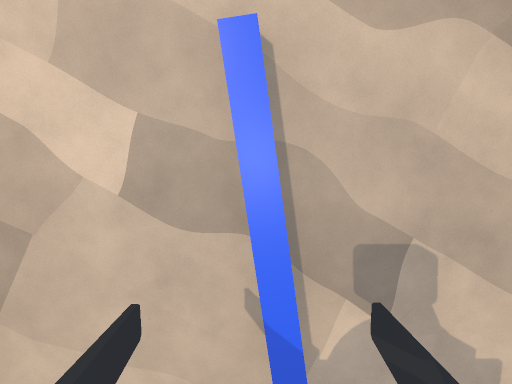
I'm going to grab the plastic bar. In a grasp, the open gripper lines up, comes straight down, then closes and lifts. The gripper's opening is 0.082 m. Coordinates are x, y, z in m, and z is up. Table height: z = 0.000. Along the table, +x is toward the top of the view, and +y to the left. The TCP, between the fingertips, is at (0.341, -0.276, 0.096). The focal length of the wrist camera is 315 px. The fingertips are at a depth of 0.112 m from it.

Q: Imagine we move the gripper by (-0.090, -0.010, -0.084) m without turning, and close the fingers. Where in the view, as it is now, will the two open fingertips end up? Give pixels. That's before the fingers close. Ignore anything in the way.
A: (209, 378) and (333, 377)

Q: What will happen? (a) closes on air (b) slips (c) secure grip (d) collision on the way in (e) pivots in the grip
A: c

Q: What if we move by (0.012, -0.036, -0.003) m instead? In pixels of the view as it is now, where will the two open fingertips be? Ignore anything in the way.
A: (242, 284) and (469, 282)

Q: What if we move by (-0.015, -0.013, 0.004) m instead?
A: (176, 366) and (410, 365)

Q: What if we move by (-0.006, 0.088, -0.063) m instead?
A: (24, 268) and (171, 267)

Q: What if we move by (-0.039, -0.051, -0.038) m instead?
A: (275, 351) and (441, 350)

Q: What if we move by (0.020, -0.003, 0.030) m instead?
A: (105, 308) and (428, 306)

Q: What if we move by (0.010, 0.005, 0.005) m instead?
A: (117, 300) and (362, 298)

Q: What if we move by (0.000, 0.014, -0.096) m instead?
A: (172, 240) and (296, 240)
